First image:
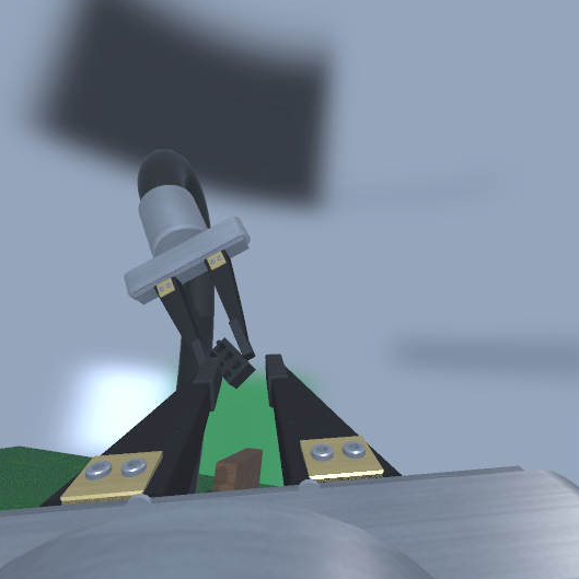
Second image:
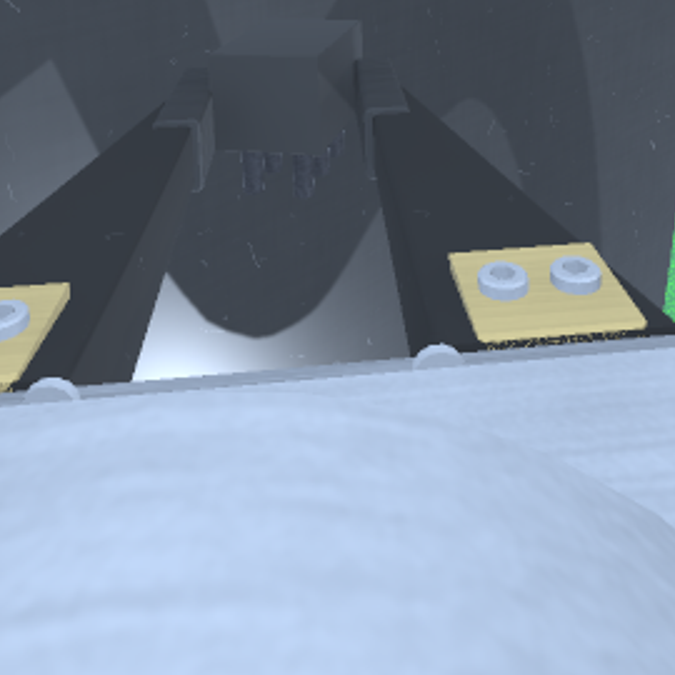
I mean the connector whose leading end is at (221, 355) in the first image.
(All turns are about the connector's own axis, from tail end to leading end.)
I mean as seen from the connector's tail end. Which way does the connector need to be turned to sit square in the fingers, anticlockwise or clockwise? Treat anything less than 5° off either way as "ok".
Anticlockwise
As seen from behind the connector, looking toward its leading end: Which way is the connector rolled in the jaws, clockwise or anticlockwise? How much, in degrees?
18.2° clockwise
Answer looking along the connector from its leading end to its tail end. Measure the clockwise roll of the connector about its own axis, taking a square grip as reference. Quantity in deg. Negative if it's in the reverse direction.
-18.2
